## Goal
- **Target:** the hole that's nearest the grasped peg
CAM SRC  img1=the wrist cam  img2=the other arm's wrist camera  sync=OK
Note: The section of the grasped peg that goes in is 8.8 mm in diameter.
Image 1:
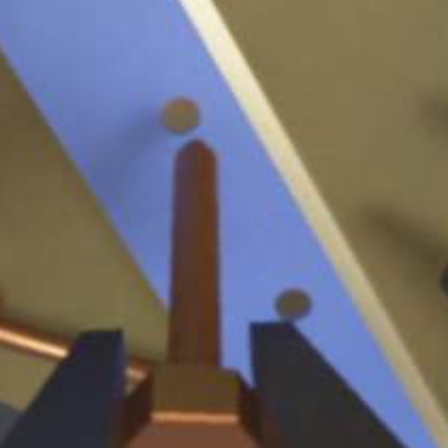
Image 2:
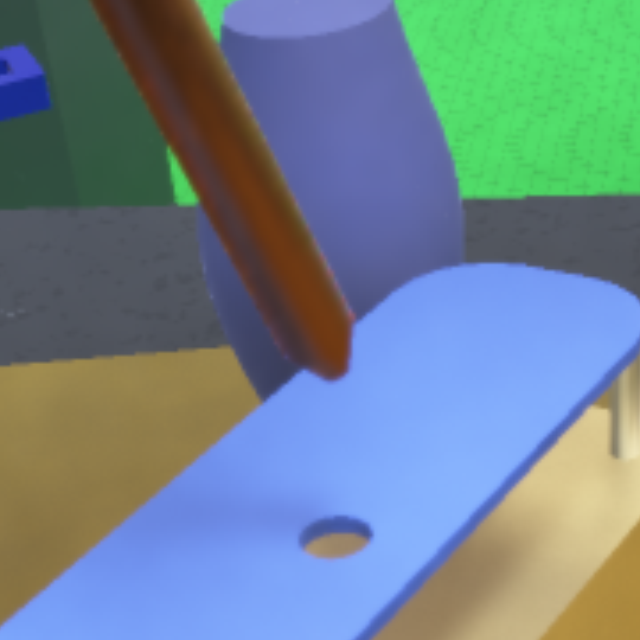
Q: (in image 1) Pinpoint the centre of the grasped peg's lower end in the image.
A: [196, 144]

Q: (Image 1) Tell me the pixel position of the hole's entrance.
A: [180, 116]

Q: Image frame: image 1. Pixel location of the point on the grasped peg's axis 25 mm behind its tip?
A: [195, 229]

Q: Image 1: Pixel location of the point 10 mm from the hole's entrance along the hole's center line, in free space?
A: [181, 130]

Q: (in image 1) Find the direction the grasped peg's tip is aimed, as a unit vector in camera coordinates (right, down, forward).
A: [0.07, -0.62, 0.78]

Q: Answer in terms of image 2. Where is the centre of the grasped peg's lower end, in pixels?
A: [336, 371]

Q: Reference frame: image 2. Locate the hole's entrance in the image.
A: [335, 537]

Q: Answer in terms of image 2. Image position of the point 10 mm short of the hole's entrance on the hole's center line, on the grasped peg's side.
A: [327, 467]

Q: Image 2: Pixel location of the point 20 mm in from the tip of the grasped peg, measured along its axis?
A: [259, 223]

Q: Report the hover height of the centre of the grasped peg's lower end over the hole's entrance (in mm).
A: 23

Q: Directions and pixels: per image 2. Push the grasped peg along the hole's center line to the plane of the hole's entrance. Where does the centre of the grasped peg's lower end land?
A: [355, 542]

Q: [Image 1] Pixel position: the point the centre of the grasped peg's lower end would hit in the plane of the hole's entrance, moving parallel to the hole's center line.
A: [191, 109]

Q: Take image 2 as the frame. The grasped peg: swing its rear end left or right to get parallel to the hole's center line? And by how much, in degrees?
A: 18° right

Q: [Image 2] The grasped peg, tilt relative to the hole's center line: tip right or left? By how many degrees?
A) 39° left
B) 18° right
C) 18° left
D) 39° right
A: B

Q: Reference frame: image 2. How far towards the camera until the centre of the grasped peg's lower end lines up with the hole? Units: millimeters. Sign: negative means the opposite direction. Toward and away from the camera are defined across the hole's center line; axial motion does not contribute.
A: -2

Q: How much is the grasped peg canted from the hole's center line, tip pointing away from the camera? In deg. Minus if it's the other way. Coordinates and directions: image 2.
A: 6

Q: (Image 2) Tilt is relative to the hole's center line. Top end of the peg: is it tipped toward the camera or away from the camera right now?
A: toward

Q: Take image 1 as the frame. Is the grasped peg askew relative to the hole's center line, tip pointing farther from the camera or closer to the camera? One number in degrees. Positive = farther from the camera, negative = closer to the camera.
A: -19
